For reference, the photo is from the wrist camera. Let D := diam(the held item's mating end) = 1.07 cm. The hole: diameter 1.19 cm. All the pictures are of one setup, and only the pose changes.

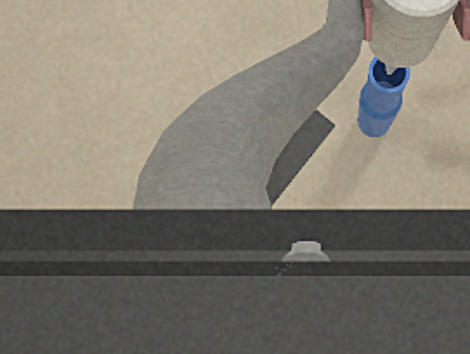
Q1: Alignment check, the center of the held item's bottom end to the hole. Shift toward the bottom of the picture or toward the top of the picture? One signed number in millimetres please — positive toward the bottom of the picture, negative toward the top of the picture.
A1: 0.0

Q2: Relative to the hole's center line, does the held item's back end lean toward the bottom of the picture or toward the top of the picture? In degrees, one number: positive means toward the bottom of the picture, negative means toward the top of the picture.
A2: 0

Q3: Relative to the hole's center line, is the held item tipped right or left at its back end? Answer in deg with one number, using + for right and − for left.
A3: 0

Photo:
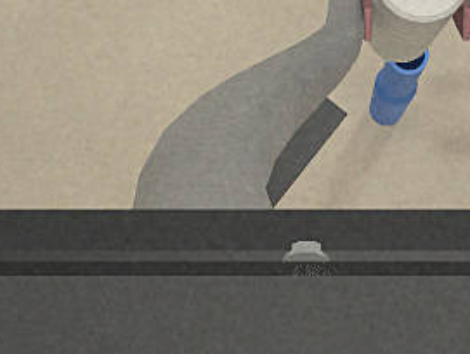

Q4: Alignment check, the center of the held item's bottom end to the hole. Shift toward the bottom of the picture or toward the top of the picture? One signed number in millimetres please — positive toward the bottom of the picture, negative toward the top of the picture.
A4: -2.2

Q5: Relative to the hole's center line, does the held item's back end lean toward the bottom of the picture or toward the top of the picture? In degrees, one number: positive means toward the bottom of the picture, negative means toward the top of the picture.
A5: 3

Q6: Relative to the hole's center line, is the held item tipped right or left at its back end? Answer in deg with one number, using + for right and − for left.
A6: 1

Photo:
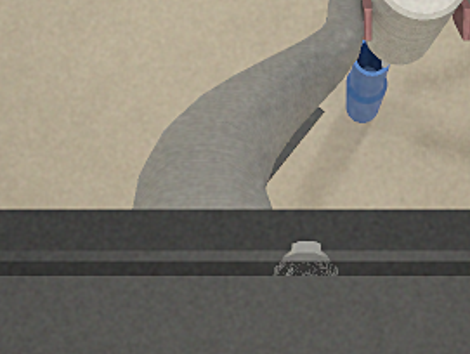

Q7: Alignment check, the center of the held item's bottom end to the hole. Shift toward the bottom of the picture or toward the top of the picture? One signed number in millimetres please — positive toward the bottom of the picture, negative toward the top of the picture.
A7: -5.0

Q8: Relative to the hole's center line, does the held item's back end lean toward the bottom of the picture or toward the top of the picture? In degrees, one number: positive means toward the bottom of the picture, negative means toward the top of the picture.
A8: 1

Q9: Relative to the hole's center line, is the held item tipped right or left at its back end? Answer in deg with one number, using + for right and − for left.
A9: 1

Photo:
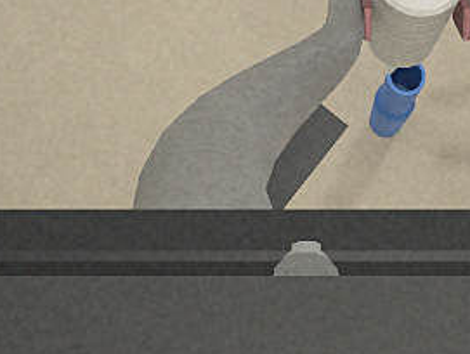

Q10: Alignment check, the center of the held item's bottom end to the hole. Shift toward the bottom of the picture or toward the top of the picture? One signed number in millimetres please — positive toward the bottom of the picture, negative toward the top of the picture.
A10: -1.1

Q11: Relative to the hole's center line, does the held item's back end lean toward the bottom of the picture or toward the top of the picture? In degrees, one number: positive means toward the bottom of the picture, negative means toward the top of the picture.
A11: 0

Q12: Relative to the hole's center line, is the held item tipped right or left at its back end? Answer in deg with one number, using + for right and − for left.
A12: 0

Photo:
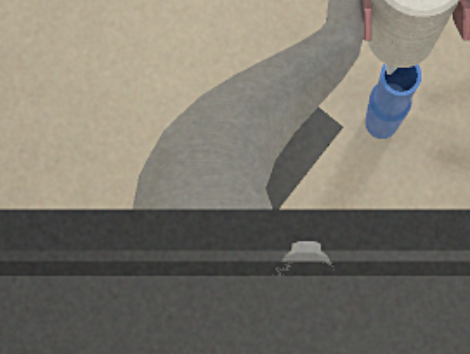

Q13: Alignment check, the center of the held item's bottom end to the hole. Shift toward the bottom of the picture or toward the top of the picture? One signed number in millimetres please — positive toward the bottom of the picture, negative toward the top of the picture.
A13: 0.7

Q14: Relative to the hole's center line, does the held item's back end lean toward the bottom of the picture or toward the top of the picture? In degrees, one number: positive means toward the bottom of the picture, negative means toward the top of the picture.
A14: 0

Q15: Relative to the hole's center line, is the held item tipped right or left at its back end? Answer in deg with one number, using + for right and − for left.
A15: 0

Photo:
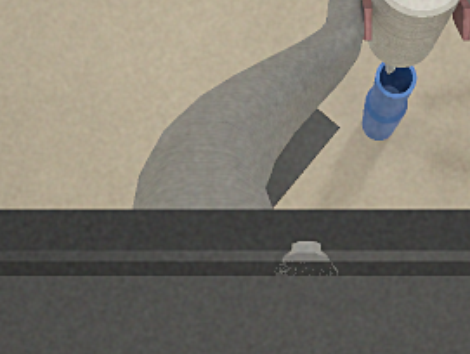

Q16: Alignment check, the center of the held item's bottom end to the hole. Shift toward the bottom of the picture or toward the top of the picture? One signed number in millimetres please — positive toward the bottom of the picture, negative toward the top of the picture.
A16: 1.9

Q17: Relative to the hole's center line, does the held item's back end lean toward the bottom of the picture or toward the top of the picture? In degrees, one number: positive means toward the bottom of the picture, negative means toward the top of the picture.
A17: 0

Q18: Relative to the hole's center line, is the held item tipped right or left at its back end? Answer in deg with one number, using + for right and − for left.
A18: 0
